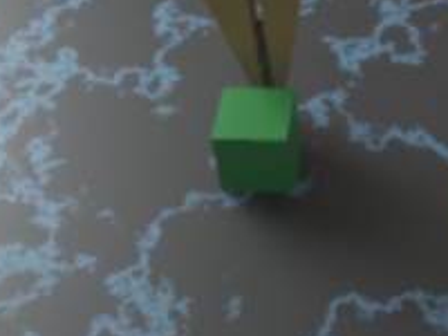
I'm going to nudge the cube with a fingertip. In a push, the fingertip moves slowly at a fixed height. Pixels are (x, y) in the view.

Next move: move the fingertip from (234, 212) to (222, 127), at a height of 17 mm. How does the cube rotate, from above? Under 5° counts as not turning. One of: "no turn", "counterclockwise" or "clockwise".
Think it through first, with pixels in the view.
In the view, it goes mostly up.
The center of mass is at (258, 139). Projected to the push's height, it's at (257, 130).
The push's line passes left of the center of mass.
Pushing up, left of the center of mass, turns it clockwise.
Answer: clockwise
